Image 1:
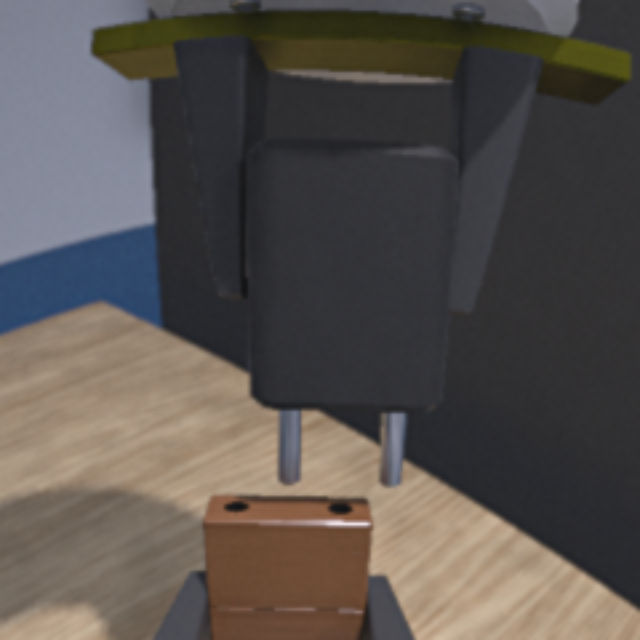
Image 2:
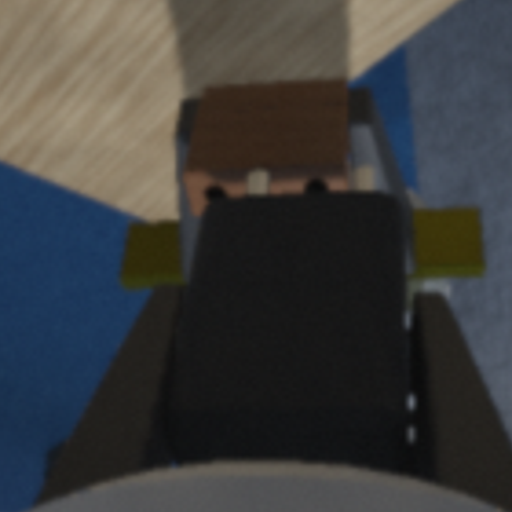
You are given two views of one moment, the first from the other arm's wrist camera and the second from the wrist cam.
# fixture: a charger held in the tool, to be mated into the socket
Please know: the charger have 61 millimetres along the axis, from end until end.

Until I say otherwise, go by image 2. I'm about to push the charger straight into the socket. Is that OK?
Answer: No. Move the charger 8 mm left and 7 mm farther from the camera. Then push it straight in.
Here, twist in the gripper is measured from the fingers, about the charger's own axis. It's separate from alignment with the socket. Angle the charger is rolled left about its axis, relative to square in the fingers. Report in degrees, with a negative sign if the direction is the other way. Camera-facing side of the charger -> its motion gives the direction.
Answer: 7
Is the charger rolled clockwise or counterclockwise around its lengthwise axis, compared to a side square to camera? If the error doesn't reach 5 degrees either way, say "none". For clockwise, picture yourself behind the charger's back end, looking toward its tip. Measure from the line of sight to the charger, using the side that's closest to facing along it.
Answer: counterclockwise
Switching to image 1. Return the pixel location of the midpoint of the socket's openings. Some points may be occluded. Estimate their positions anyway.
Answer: x=288, y=507
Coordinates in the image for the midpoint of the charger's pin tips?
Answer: x=339, y=483
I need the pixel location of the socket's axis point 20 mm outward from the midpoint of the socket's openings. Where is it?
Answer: x=289, y=402
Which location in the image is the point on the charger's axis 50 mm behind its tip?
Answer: x=348, y=211
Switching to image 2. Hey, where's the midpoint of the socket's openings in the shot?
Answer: x=265, y=191
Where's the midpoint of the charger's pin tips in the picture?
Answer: x=312, y=175
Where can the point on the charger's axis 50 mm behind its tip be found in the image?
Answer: x=295, y=407
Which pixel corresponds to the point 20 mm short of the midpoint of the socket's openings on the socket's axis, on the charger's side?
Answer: x=255, y=268
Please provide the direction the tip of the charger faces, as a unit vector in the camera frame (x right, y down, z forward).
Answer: [0.04, -0.77, 0.64]
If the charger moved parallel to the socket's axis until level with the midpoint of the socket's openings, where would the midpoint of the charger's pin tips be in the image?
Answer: x=313, y=165
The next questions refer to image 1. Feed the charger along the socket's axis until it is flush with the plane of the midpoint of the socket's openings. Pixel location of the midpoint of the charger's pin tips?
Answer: x=338, y=496
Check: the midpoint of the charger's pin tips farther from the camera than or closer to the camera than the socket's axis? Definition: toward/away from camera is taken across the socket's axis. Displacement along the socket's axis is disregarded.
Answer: farther
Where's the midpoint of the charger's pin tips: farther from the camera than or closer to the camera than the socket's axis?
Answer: farther
